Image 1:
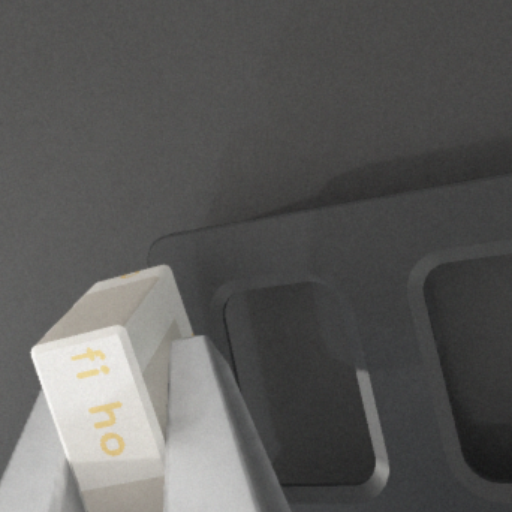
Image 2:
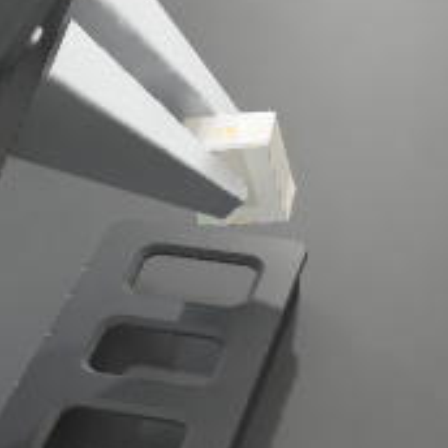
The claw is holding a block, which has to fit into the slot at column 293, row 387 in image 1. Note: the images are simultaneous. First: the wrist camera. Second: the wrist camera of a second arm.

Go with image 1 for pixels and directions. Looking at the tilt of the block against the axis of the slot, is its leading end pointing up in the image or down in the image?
Up

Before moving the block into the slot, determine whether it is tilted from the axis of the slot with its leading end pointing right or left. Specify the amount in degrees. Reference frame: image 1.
11.7 degrees left

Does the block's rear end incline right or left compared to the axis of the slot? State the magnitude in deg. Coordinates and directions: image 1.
11.7 degrees right

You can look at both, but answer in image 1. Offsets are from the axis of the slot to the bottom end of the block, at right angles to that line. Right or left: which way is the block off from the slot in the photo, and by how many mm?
Left, 17.6 mm

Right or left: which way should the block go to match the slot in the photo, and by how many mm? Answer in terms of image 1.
Right, 17.6 mm

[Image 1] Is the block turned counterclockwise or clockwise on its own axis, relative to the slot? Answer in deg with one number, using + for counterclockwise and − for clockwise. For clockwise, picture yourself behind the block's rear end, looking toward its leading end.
4.1

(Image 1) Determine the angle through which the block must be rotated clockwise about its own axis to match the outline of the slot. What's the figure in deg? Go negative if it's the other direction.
4.1

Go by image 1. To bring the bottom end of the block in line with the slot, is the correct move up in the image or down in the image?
Down
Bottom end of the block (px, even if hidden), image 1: [156, 347]
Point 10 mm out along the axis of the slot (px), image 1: [274, 409]
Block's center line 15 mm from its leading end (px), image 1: [129, 393]
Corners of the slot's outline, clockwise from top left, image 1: [215, 295], [332, 279], [380, 488], [255, 490]
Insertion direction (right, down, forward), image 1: [0.45, 0.01, 0.89]
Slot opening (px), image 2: [193, 274]
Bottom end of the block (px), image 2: [247, 209]
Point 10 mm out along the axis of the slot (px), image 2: [191, 241]
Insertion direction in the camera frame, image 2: [0.03, 0.72, 0.69]
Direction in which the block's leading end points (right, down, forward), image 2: [0.23, 0.61, 0.76]
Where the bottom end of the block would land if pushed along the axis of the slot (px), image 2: [248, 244]
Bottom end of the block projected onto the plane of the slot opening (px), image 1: [185, 329]

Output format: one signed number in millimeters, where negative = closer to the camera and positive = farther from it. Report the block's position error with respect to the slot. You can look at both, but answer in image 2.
12.0

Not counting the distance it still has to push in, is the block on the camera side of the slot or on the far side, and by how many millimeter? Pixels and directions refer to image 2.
On the far side, 12.0 mm.
